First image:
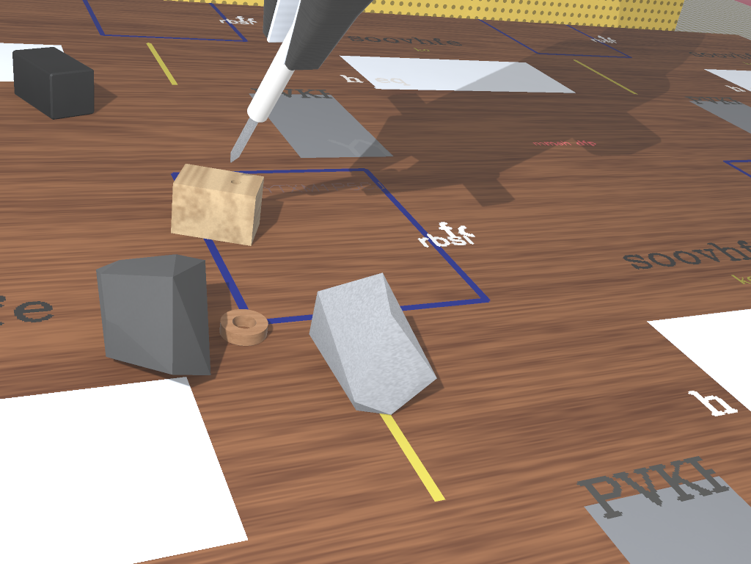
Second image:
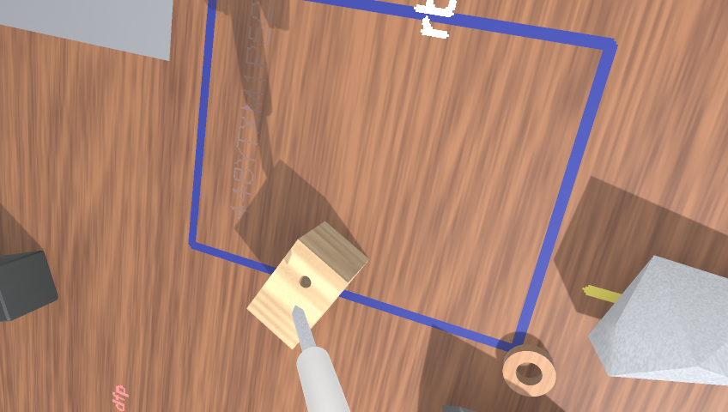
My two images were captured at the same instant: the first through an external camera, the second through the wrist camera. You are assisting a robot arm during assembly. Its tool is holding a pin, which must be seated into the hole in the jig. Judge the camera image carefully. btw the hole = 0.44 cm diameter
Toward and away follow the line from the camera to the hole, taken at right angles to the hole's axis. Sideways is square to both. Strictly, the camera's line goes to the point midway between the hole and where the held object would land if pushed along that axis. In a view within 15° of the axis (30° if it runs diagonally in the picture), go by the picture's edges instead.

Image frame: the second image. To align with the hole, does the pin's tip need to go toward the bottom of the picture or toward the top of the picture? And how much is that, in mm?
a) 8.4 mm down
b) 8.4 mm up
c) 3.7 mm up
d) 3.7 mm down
c
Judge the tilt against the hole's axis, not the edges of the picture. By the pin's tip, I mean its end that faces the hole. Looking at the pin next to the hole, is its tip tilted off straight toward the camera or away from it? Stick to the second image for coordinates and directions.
Its tip is tilted off away from the camera.
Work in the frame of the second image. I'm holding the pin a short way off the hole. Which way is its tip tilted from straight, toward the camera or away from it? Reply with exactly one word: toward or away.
away
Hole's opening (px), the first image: (236, 182)
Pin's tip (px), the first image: (230, 161)
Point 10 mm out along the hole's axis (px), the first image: (237, 160)
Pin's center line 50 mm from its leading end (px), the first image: (271, 87)
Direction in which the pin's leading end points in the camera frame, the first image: [-0.44, 0.45, 0.78]
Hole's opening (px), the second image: (305, 281)
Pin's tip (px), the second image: (295, 305)
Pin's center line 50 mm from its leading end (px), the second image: (325, 400)
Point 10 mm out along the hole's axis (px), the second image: (291, 293)
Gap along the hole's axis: 10.3 mm
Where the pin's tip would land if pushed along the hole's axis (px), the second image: (309, 293)
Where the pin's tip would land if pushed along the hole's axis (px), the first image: (229, 184)
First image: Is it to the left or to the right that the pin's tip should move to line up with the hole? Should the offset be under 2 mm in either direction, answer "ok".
Right
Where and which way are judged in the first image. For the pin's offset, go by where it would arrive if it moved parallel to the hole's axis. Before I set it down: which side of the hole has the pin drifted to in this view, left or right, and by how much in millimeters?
Left, 2.8 millimeters
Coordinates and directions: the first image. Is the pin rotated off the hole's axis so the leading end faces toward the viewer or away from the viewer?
Away
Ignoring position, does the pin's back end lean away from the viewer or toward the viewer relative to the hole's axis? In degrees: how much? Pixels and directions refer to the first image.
Toward, 30°
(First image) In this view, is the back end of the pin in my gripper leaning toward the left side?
No
